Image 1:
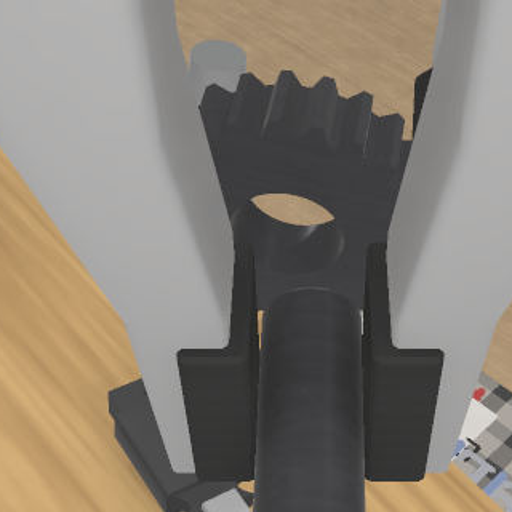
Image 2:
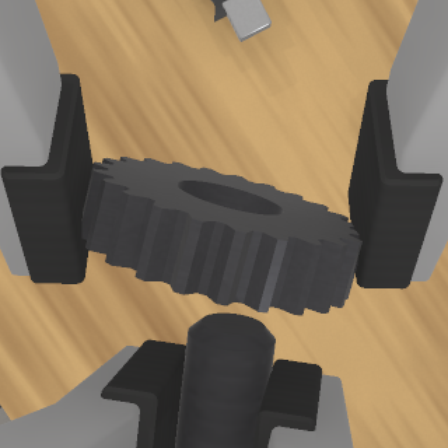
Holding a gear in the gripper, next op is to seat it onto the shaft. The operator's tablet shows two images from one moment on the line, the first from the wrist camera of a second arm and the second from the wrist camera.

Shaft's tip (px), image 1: (311, 309)
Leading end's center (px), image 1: (286, 235)
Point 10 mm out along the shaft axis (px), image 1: (312, 250)
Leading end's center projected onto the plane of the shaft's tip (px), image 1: (284, 293)
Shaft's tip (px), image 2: (233, 323)
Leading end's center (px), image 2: (214, 259)
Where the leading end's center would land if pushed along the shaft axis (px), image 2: (206, 327)

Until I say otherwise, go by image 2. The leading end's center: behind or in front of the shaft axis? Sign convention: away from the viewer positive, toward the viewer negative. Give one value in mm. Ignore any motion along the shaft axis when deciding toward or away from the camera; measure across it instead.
-2.8

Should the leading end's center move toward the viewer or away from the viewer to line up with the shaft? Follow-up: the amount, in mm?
Away, 2.8 mm

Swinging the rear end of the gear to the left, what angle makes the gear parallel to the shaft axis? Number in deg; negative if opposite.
8

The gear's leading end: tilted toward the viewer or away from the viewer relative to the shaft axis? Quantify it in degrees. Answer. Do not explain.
0°

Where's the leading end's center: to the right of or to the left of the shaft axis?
Left
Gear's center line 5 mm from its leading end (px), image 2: (223, 225)
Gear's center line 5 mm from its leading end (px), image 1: (292, 207)
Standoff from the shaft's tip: 9.7 mm
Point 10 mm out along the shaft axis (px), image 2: (241, 255)
